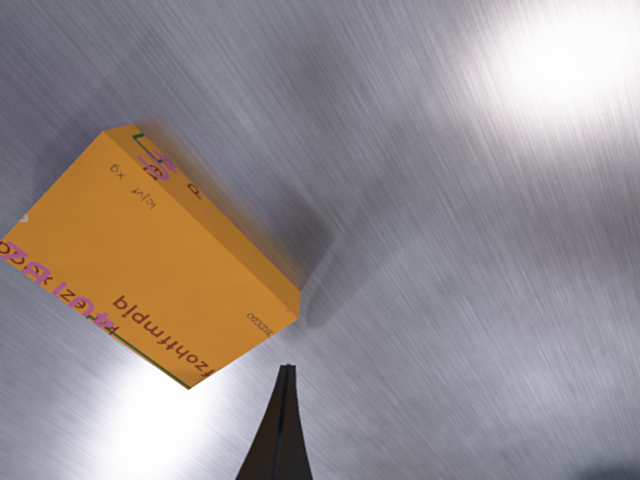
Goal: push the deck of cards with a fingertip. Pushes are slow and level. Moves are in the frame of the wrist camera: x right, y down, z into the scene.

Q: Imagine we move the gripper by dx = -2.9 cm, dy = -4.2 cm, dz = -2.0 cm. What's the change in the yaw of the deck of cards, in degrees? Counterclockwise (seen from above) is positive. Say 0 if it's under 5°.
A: 17

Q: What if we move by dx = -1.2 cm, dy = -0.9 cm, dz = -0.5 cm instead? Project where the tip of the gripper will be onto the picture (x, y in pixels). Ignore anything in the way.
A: [260, 355]

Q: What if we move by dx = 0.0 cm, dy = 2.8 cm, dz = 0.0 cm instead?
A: [288, 433]
